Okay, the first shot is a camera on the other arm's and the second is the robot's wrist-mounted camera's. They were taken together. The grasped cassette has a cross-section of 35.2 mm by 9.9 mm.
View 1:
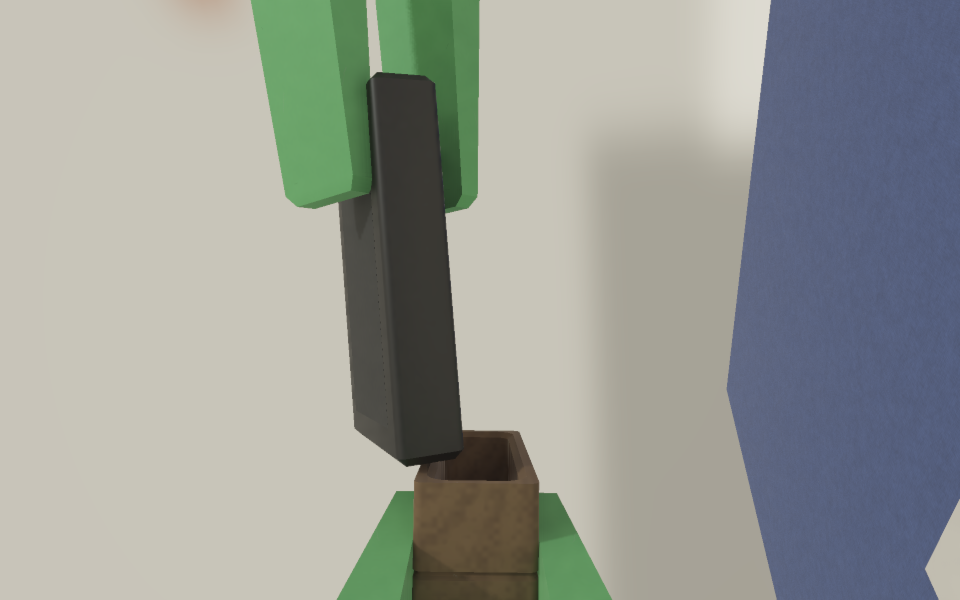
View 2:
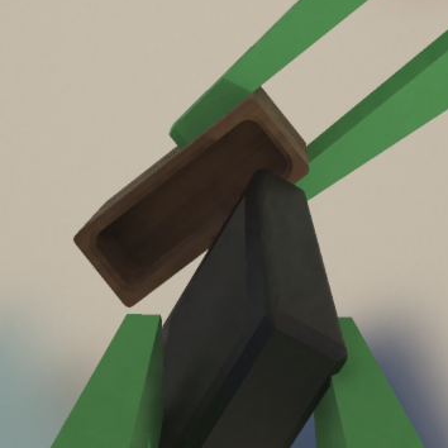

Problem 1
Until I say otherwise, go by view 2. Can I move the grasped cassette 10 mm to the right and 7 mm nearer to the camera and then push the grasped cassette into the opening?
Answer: Not yet. That move goes the wrong way. Tilt the grasped cassette's back end 4.7 degrees to the left and 2.5 degrees nearer to the camera, pivoting on its tip. Turn it 21.4 degrees clockwise, as seen from its back end. Move the grasped cassette 10 mm to the left and 7 mm nearer to the camera. Then push it straight in.
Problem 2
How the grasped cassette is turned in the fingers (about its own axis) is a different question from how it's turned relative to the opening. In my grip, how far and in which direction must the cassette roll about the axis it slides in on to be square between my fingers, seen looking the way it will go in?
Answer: 29.7° counterclockwise
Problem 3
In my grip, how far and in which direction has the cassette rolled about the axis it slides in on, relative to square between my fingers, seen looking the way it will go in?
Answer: 29.7° clockwise
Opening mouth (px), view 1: [477, 451]
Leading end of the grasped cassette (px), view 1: [402, 445]
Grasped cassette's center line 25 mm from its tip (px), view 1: [391, 293]
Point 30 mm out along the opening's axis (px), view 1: [479, 269]
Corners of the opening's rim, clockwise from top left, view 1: [446, 431], [507, 432], [521, 479], [432, 478]
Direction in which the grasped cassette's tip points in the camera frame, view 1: [0.08, 1.00, -0.04]
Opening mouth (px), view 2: [189, 205]
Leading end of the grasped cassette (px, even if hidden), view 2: [232, 260]
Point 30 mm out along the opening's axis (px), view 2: [161, 261]
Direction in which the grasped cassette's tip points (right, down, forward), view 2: [0.03, -0.15, 0.99]
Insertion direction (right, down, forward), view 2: [0.10, -0.09, 0.99]
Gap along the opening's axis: 1 mm
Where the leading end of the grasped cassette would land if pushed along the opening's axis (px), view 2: [233, 258]
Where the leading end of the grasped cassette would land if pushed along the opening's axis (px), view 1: [402, 450]
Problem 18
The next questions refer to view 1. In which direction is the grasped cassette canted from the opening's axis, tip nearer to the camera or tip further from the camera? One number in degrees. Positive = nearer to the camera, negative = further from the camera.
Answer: -0.1
